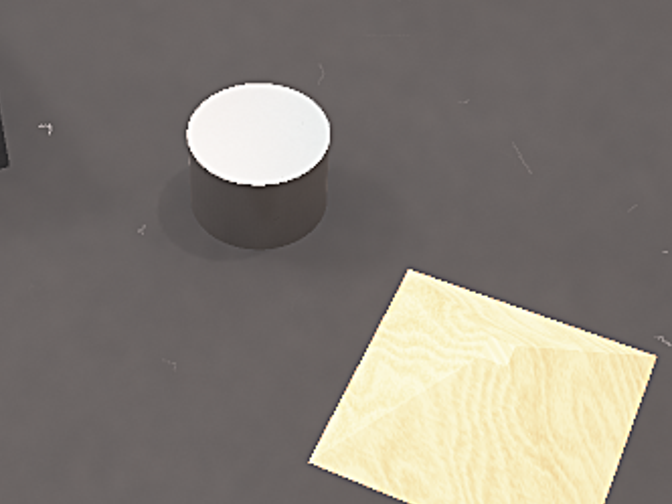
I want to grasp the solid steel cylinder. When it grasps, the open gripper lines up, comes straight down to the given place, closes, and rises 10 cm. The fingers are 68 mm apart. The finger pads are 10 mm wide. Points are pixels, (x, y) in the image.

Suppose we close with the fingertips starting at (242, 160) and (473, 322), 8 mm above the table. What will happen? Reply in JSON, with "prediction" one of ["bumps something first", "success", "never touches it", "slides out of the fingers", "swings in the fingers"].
{"prediction": "bumps something first"}
